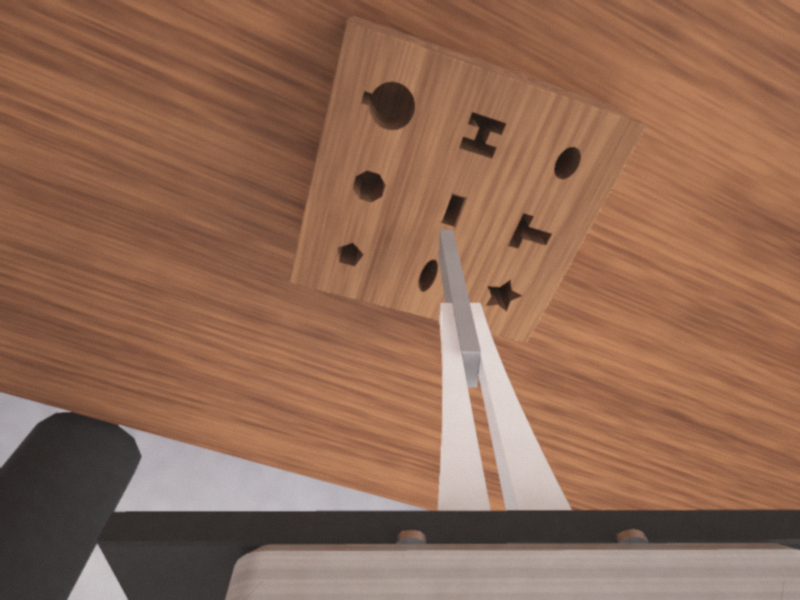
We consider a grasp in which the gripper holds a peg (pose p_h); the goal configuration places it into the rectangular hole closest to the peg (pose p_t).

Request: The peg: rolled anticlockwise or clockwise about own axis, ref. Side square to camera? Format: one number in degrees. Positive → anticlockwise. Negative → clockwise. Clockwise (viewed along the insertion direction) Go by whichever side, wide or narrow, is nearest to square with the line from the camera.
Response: -13
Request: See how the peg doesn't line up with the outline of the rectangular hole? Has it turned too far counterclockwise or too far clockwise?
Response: counterclockwise
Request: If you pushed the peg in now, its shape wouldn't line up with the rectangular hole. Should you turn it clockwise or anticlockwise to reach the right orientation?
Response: Turn it clockwise.
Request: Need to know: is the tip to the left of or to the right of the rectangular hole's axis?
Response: left
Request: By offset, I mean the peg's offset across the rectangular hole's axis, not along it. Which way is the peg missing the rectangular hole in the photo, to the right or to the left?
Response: It's missing it to the left.
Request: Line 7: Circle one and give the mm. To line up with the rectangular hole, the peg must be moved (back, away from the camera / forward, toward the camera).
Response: Forward, toward the camera, 8.0 mm
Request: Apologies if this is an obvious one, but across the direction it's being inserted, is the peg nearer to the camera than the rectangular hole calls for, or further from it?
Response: further
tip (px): (445, 243)
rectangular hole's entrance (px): (453, 211)
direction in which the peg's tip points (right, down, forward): [-0.01, -0.53, 0.85]
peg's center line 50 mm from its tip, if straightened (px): (458, 314)
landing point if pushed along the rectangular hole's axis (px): (443, 232)
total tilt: 0°
